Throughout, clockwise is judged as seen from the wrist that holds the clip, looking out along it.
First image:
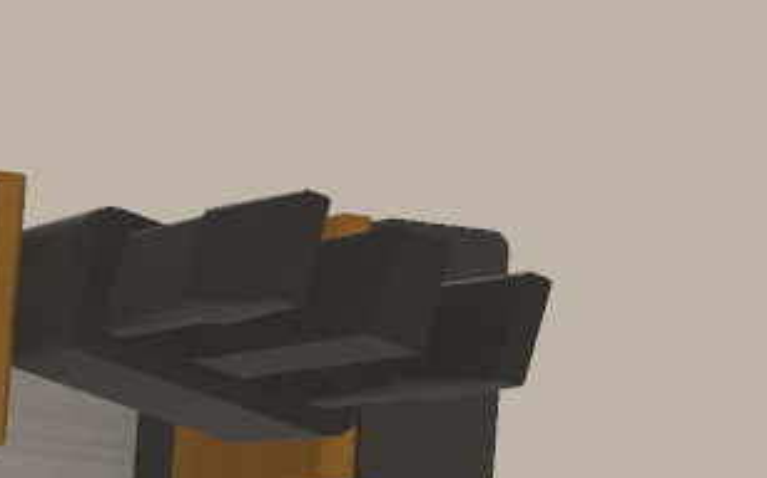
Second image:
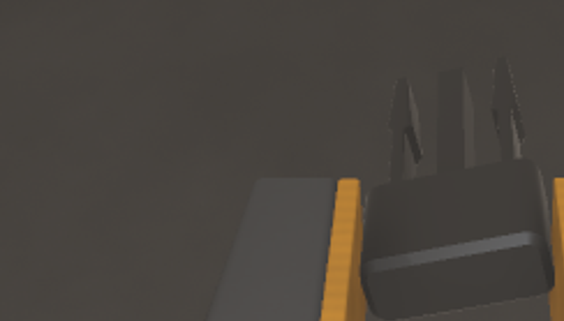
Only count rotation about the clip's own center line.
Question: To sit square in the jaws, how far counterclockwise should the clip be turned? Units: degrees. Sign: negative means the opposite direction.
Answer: -13
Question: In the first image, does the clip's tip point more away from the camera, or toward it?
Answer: toward
